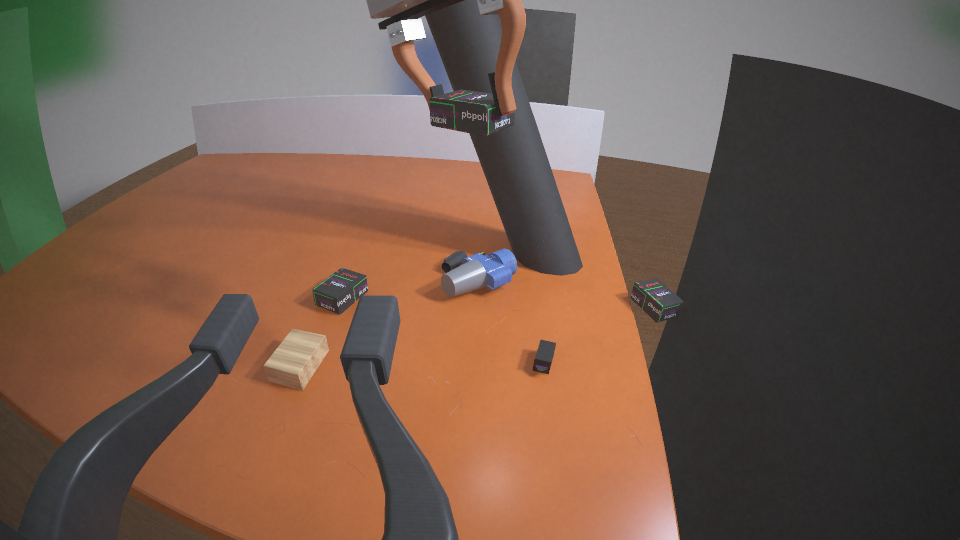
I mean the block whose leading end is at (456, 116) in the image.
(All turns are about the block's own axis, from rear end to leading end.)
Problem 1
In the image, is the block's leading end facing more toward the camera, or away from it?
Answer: toward

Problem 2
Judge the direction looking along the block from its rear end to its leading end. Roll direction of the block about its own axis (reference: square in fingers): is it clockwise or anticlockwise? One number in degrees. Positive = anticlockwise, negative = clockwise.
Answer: 15
